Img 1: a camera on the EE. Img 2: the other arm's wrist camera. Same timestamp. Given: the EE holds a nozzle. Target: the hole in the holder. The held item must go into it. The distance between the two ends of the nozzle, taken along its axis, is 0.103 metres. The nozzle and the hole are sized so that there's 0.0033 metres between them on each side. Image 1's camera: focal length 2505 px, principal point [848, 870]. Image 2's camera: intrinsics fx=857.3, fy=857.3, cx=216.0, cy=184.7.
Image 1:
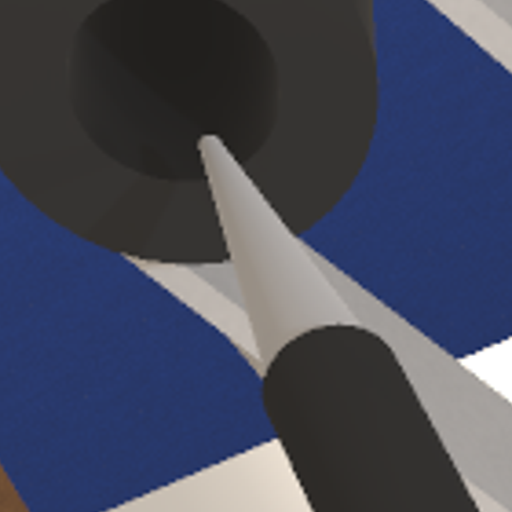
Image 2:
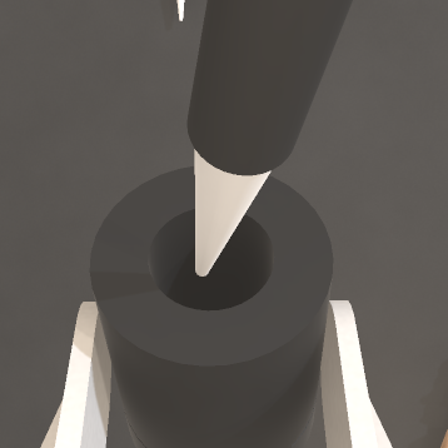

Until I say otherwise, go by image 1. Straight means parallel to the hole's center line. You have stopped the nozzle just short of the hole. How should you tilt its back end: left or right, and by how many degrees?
Left, 15°
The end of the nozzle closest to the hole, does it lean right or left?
It leans left.
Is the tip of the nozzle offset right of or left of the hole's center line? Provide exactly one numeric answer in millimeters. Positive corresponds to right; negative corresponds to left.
+2.3
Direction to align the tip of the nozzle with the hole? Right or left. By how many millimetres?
left, 2.3 mm
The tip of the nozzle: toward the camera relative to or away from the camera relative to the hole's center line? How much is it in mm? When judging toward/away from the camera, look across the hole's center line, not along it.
away, 2.5 mm
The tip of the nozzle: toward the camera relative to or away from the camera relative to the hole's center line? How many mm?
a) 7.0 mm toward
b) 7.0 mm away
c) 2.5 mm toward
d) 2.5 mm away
d
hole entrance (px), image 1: [174, 86]
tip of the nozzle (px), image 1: [209, 144]
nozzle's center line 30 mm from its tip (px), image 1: [342, 406]
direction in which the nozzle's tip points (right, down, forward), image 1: [-0.41, -0.67, 0.62]
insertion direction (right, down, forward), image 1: [-0.16, -0.69, 0.70]
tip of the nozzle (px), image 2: [202, 270]
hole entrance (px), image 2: [211, 256]
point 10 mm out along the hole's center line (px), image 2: [207, 196]
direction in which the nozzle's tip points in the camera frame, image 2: [-0.12, 0.46, 0.88]
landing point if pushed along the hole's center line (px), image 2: [203, 282]
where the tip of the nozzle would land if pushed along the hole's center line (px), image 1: [210, 126]
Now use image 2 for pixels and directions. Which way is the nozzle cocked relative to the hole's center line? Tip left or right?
left
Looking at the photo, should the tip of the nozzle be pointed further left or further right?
It should be pointed further right.
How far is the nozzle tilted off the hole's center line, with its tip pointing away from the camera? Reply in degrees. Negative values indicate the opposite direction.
+13
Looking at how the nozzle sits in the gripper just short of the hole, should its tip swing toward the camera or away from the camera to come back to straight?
Its tip should swing 13° toward the camera.
